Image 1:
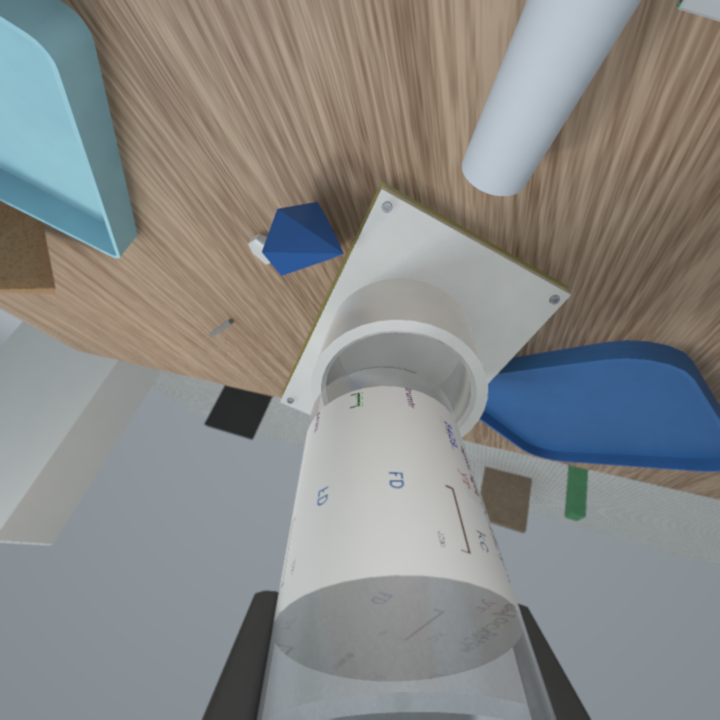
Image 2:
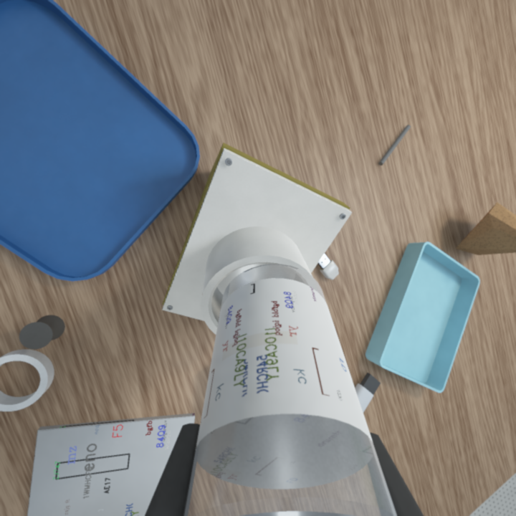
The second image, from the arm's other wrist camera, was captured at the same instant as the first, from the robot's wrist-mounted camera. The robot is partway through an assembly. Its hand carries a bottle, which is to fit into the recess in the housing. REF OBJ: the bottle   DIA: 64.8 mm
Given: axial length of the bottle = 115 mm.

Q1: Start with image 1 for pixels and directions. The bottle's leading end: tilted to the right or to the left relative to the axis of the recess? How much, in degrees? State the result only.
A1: left, 6°
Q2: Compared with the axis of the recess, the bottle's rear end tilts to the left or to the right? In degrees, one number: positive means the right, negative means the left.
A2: +6
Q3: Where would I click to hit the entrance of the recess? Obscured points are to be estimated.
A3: [396, 397]
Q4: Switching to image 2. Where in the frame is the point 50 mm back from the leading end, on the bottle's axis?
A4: [277, 376]
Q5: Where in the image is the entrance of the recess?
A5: [260, 306]
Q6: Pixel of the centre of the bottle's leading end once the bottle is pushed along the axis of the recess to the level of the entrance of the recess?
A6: [270, 295]
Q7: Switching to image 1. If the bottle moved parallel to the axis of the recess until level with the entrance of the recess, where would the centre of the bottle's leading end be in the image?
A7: [381, 410]
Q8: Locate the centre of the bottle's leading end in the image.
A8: [380, 422]
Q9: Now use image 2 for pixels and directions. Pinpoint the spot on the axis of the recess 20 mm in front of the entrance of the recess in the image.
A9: [264, 328]
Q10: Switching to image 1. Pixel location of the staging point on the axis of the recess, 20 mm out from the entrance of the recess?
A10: [395, 428]
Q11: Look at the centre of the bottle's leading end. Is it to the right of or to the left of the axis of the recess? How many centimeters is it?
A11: left, 0.67 cm
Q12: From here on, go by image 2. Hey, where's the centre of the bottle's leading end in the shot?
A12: [272, 303]
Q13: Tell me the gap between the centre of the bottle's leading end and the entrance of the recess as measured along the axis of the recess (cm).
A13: 0.80 cm
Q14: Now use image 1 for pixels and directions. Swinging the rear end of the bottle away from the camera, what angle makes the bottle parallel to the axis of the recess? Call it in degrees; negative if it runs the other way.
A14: +2
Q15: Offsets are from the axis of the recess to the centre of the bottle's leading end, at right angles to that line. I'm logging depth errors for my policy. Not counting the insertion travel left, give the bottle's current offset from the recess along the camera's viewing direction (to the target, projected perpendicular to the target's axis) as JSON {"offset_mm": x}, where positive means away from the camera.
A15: {"offset_mm": 8.7}
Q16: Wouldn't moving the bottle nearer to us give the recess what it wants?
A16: Yes
